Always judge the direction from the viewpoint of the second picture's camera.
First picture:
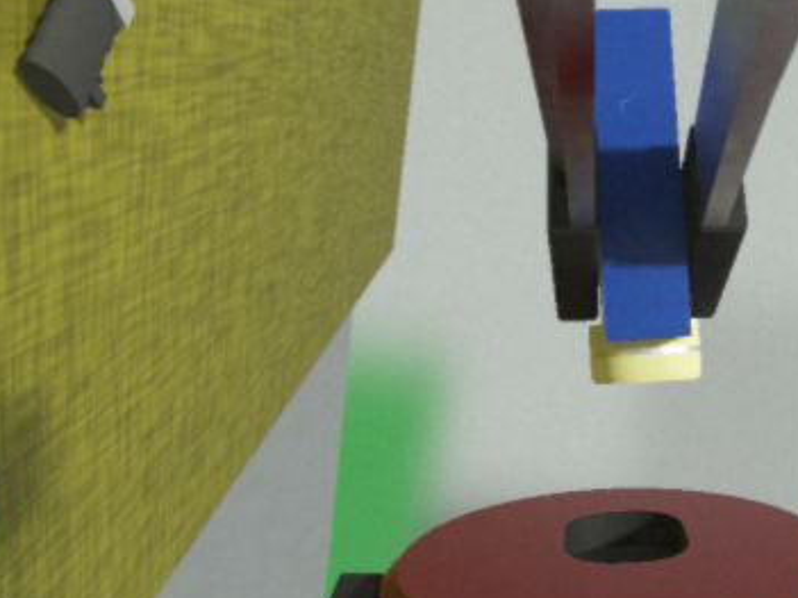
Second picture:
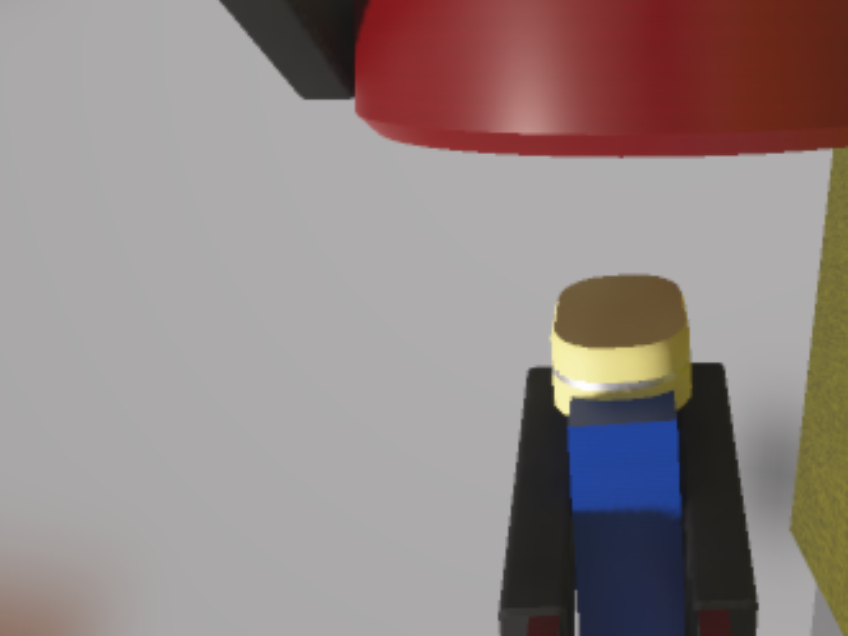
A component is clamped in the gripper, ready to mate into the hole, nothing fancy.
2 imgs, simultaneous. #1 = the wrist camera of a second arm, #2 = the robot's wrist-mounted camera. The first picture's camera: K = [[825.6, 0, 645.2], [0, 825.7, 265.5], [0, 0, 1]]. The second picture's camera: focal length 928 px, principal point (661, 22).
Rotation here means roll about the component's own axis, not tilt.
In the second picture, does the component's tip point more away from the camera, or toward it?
Toward
